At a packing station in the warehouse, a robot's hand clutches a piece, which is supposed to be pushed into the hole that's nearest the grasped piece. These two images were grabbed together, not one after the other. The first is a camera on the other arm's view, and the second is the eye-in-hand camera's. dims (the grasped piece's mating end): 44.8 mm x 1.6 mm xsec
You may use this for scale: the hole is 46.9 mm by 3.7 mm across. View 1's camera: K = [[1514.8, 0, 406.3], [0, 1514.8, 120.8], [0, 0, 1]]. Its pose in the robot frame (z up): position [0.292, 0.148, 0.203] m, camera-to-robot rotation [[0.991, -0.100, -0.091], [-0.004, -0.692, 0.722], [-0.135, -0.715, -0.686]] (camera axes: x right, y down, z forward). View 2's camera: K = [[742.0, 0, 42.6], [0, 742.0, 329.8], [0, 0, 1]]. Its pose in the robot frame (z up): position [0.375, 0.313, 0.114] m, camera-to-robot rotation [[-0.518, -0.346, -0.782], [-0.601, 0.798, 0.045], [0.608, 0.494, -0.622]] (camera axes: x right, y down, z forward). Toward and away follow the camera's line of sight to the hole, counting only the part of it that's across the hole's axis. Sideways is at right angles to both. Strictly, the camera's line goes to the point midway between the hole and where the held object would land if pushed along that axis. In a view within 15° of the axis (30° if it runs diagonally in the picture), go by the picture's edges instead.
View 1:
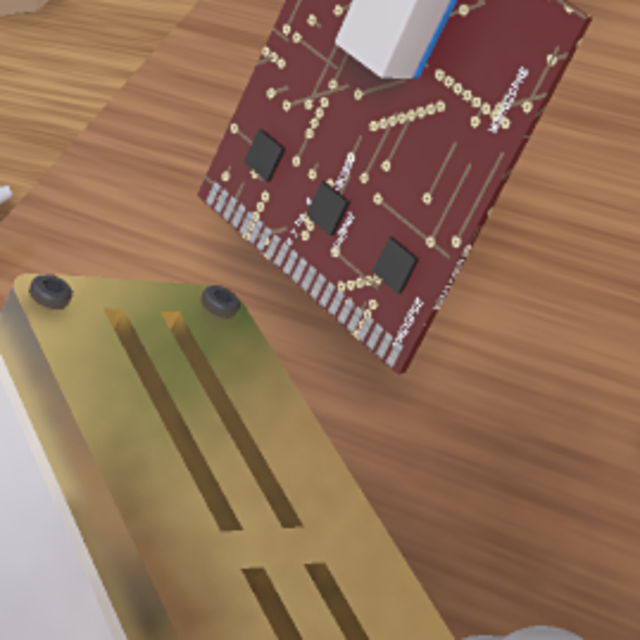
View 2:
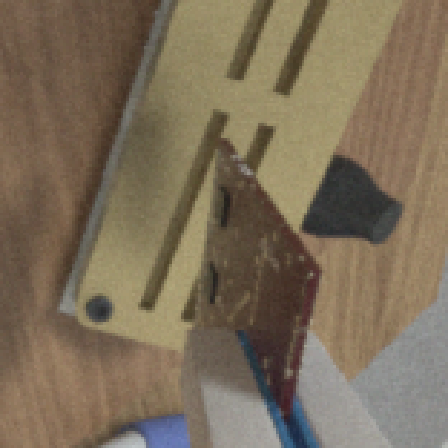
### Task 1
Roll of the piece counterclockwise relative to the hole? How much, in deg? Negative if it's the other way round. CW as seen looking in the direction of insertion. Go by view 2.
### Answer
15

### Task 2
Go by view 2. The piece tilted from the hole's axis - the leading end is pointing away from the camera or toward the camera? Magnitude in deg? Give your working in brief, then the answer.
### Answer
If it were straight, the piece would be seen about 23° from end-on
It's seen about 25° from end-on
Its back end leans 25 - 23 = 2° away from the camera, so its leading end points toward the camera
Answer: 2° toward

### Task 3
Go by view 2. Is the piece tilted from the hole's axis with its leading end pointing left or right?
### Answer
Right
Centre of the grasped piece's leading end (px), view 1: [295, 280]
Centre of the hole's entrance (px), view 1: [227, 412]
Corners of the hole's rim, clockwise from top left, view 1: [159, 311], [179, 312], [304, 527], [282, 528]
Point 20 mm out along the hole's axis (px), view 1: [282, 309]
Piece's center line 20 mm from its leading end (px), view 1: [352, 163]
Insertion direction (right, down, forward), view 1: [-0.44, 0.82, 0.37]
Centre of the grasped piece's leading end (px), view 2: [206, 256]
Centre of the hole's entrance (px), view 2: [181, 216]
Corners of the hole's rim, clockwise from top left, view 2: [213, 108], [230, 113], [152, 312], [137, 308]
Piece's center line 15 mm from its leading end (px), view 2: [220, 291]
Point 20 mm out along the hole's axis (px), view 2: [198, 246]
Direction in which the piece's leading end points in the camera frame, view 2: [0.03, -0.48, 0.87]
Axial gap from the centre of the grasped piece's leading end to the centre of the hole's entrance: 25.4 mm
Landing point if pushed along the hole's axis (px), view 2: [183, 216]
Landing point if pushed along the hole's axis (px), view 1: [225, 412]
